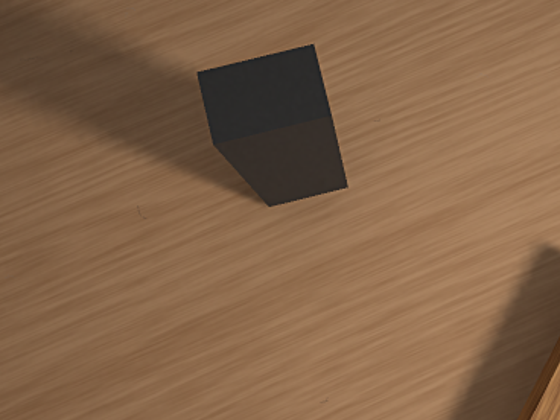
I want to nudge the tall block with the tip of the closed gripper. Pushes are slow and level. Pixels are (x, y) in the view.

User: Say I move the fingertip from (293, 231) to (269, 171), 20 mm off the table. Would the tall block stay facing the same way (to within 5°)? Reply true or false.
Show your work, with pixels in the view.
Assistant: In the view, it goes mostly up.
The center of mass is at (287, 141). Projected to the push's height, it's at (296, 160).
The push's line passes left of the center of mass.
Pushing up, left of the center of mass, turns it clockwise.
Answer: false
